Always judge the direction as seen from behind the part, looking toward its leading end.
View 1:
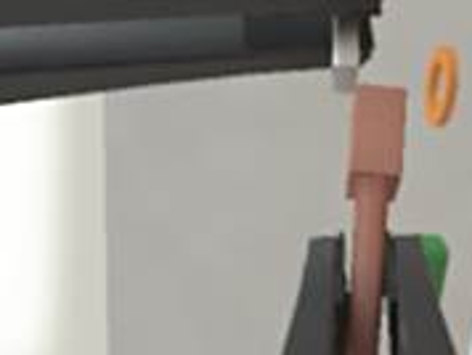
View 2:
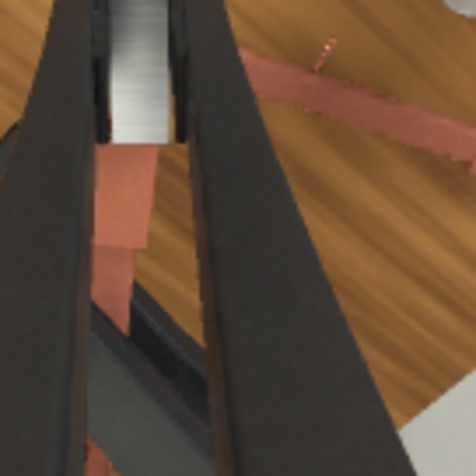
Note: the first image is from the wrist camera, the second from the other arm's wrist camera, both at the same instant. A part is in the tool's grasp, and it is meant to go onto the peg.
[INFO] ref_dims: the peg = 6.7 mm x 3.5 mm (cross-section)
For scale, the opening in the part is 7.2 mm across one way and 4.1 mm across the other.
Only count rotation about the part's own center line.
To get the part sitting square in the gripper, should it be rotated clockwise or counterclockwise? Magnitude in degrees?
counterclockwise, 4.9°
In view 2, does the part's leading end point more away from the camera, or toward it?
toward
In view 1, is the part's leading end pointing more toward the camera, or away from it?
away
